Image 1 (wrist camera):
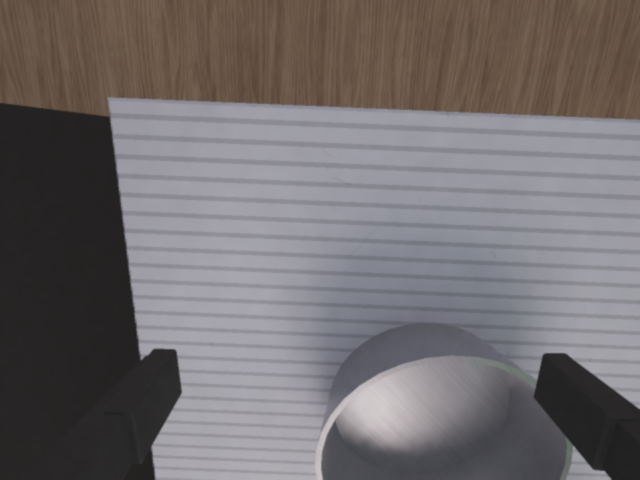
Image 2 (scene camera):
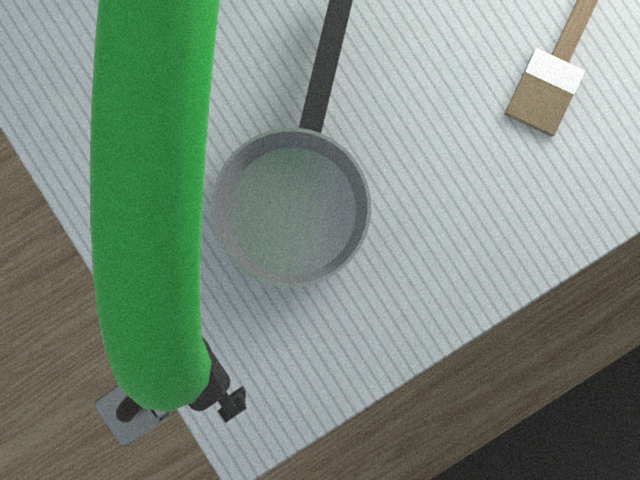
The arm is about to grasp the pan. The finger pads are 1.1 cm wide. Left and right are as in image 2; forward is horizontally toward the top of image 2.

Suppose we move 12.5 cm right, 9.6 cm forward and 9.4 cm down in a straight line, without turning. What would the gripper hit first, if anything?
Nothing
